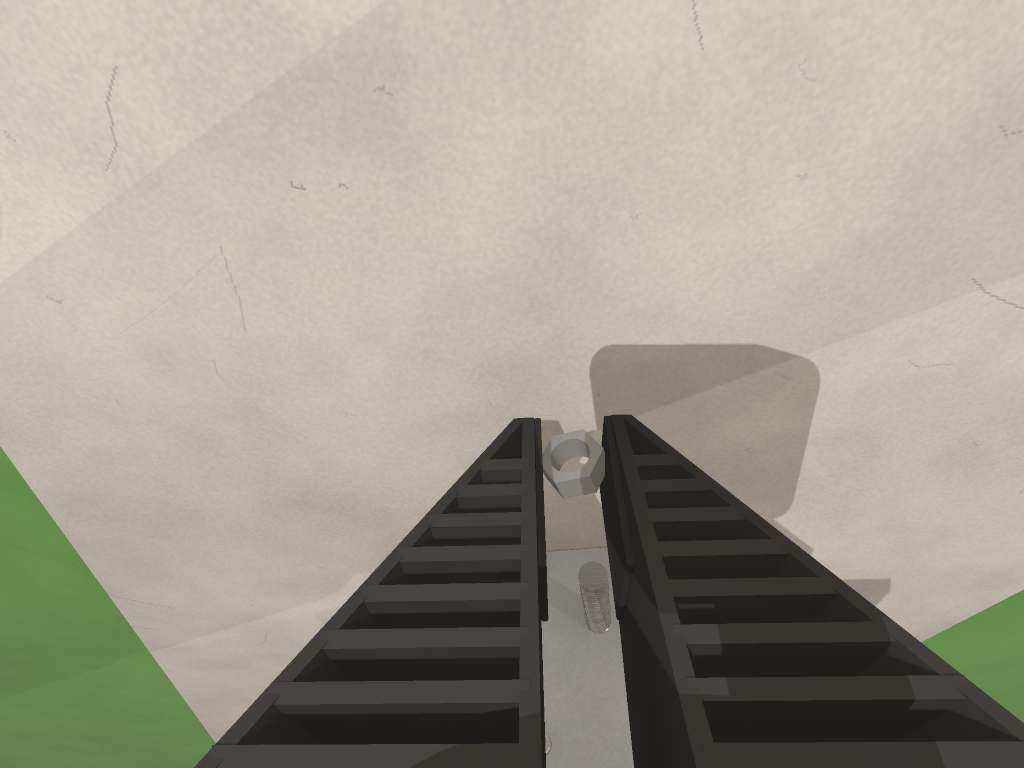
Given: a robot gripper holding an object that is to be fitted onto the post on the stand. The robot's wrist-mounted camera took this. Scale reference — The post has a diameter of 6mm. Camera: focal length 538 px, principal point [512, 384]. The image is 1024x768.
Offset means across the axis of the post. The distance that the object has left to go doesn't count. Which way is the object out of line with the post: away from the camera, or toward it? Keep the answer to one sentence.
It is out of line away from the camera.

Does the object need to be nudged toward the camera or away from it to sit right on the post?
Toward it

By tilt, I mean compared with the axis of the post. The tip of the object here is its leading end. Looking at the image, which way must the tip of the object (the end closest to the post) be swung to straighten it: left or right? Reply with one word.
left

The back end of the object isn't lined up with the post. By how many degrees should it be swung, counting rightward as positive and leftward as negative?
+11°

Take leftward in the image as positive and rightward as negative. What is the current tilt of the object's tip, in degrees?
-11°
